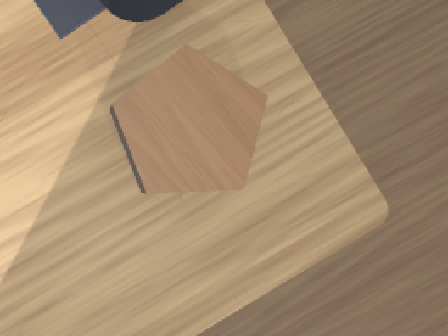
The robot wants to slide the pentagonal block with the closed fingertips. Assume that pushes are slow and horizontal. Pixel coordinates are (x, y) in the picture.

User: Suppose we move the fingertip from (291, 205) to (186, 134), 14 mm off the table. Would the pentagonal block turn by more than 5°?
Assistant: Yes.
